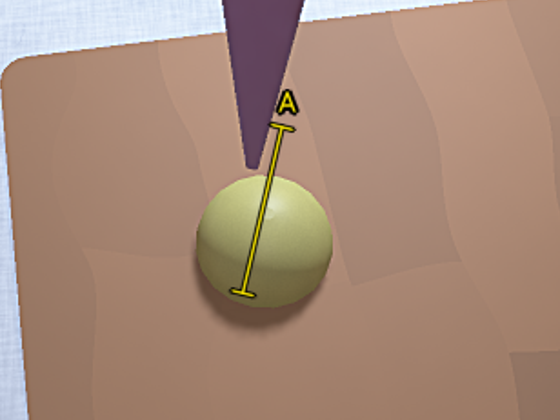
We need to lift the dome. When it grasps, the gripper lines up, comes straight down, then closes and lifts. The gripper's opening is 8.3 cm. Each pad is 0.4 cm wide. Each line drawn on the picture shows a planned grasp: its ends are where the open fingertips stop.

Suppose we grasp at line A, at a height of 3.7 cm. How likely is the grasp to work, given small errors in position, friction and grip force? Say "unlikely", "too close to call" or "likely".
unlikely
